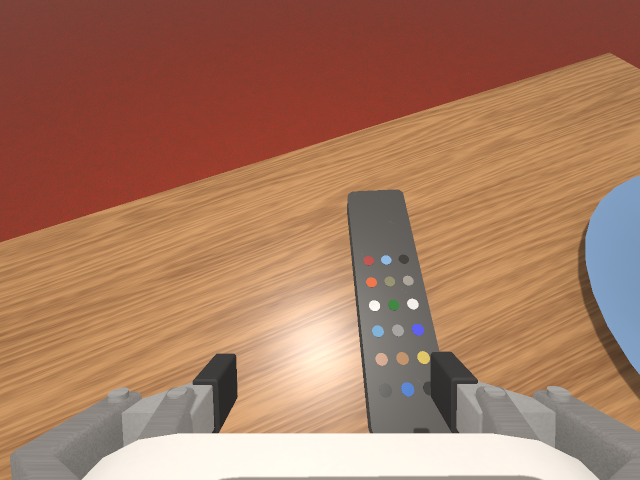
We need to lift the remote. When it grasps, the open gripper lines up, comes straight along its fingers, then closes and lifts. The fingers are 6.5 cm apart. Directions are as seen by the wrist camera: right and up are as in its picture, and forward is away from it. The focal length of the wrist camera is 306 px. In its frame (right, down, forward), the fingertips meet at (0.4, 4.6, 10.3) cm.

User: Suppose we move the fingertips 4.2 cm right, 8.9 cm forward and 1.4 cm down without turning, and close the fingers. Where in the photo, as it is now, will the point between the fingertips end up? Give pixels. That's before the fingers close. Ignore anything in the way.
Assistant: (393, 335)

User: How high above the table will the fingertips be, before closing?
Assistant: 0.8 cm

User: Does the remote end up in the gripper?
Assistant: Yes
